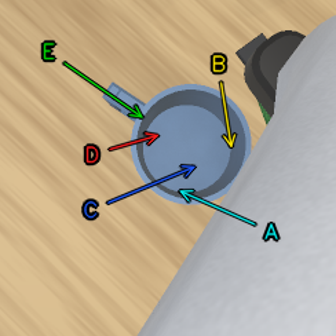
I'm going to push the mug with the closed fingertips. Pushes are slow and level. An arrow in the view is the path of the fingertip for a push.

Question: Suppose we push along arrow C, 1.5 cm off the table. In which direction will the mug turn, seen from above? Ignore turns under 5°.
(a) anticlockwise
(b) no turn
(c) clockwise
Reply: a
